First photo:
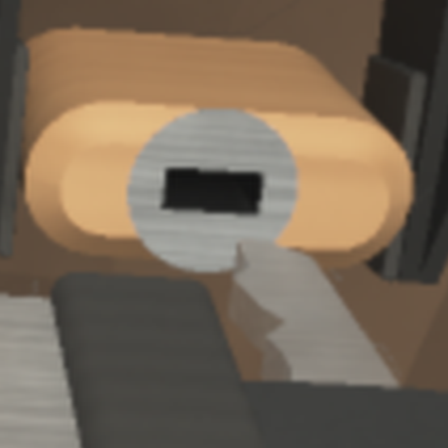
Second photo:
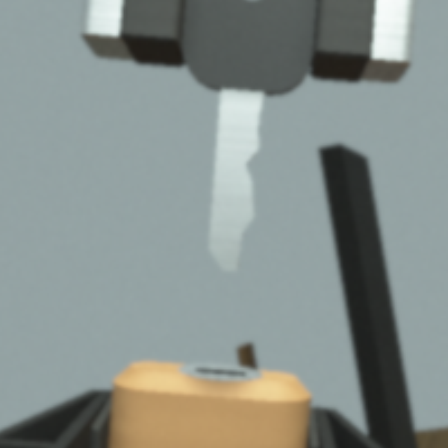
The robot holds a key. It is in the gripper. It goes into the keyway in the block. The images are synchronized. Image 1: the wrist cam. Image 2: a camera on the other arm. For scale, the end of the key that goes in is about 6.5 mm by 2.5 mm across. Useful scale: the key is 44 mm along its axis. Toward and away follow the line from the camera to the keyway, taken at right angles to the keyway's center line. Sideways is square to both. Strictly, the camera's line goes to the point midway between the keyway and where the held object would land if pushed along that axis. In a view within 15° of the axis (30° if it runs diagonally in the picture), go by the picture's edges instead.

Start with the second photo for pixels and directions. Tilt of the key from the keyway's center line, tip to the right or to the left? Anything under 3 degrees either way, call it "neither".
neither
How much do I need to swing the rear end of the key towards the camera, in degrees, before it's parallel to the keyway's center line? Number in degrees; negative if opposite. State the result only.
0.0
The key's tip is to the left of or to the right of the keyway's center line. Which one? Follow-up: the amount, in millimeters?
0 mm
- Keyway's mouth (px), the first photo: (212, 191)
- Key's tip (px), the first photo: (250, 257)
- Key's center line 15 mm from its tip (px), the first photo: (300, 342)
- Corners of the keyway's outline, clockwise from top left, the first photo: (166, 166), (265, 172), (258, 215), (160, 209)
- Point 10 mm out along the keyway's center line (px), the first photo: (238, 234)
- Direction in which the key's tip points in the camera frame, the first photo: [-0.05, -0.39, 0.92]
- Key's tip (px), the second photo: (230, 270)
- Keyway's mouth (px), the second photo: (220, 372)
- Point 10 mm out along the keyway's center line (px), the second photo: (226, 303)
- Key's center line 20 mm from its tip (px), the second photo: (241, 131)
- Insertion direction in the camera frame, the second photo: [-0.08, 1.00, 0.05]
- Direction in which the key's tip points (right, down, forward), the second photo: [-0.08, 0.99, 0.05]
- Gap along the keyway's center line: 15 mm
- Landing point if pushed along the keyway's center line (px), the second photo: (221, 372)
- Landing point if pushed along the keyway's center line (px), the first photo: (210, 191)
